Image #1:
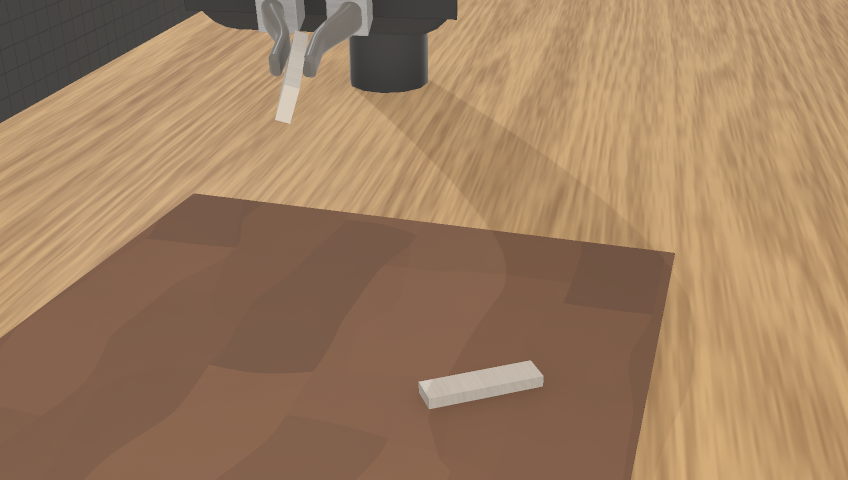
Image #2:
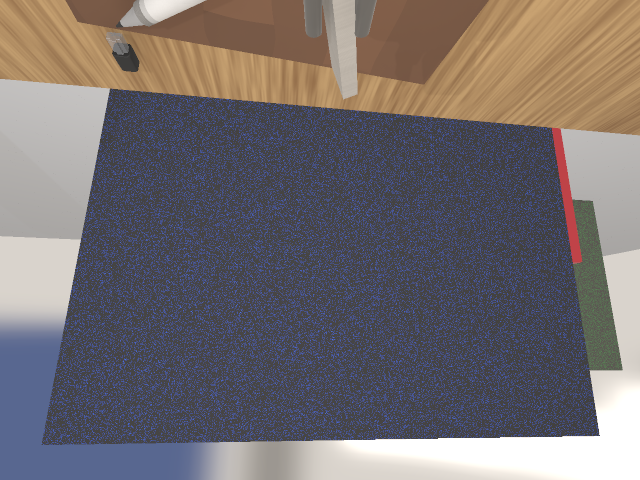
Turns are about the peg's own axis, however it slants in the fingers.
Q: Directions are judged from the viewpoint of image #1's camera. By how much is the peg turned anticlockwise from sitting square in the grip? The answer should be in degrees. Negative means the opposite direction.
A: -17
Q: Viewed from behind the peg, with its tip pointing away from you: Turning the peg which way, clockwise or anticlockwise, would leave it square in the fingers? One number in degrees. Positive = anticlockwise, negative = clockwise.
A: -17
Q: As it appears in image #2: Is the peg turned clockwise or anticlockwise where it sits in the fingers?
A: anticlockwise
